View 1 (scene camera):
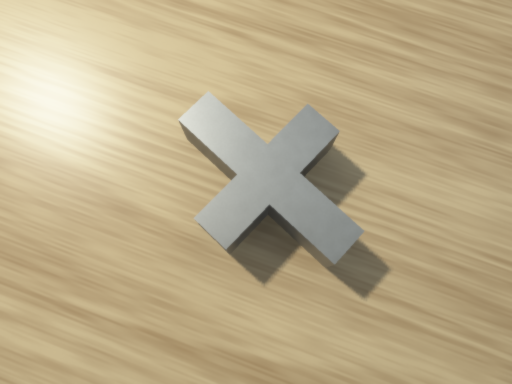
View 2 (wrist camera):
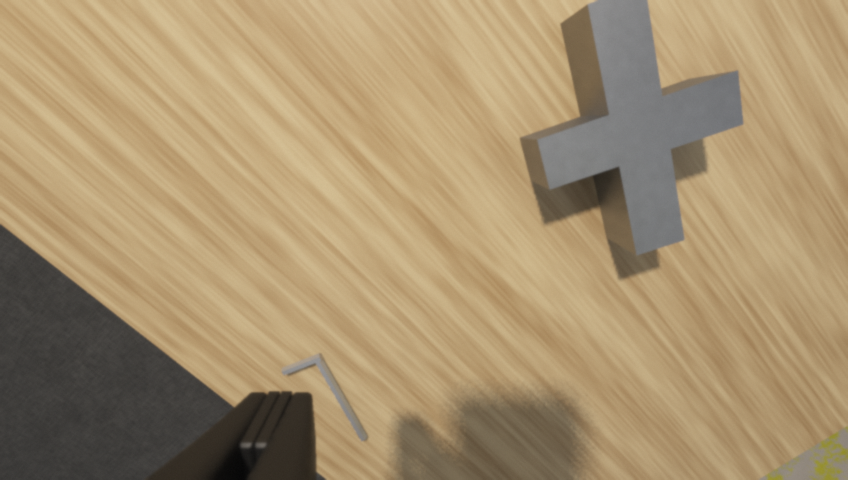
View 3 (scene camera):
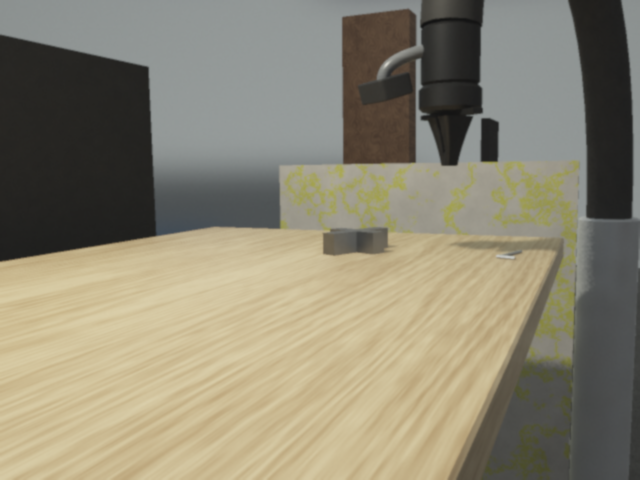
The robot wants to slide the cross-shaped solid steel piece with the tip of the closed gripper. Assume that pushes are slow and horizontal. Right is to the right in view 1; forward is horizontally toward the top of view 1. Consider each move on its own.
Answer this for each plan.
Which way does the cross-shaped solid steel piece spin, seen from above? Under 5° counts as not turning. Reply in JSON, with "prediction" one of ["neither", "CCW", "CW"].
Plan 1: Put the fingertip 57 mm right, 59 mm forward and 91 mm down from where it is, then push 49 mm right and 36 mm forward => {"prediction": "CCW"}
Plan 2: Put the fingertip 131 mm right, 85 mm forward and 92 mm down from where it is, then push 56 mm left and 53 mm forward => {"prediction": "CCW"}
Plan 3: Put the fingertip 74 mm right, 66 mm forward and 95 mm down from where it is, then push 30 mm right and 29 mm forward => {"prediction": "CCW"}
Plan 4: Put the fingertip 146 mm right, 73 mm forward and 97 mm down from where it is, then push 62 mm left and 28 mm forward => {"prediction": "CW"}
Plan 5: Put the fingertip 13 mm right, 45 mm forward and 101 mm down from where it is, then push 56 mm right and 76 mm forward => {"prediction": "CW"}
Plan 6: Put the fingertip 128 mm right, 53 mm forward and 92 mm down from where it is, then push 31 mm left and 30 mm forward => {"prediction": "neither"}
